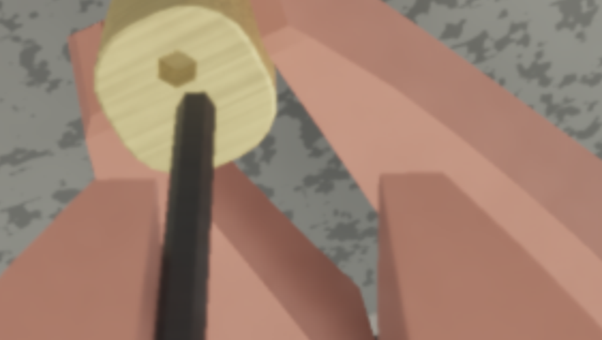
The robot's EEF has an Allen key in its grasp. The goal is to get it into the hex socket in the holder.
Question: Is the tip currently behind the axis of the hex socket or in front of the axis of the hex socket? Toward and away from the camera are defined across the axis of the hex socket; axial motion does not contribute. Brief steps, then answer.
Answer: Tip at (196, 106), hex socket at (176, 70)
Gap along the axis ≈ 10.6 mm
Pushed straight in, it lands at (199, 64)
Its miss has a component of 7.4 px toward the viewer
Scale that way ≈ 8.23 px/mm
Offset = 7.4 / 8.23 = 0.9 mm
So: In front
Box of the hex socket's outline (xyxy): [157, 51, 195, 88]
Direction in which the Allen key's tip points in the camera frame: [0.00, -0.44, 0.90]
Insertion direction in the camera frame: [0.00, -0.44, 0.90]
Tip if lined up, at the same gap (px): (172, 112)
